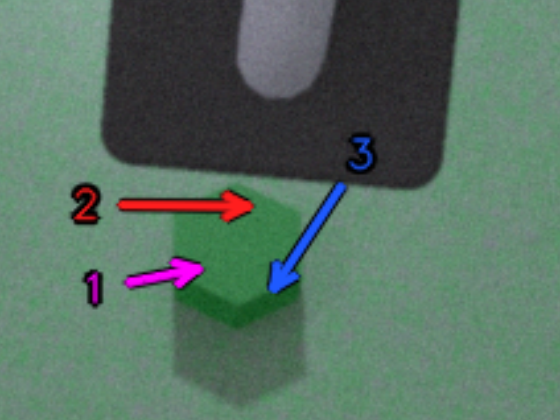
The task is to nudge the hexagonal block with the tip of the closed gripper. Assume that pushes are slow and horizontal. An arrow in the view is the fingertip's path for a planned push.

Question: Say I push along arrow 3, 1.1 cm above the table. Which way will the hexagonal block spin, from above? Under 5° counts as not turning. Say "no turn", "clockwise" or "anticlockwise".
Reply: clockwise

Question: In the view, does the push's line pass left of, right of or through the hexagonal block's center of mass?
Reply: Right of it

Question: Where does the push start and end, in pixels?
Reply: From (340, 186) to (274, 287)
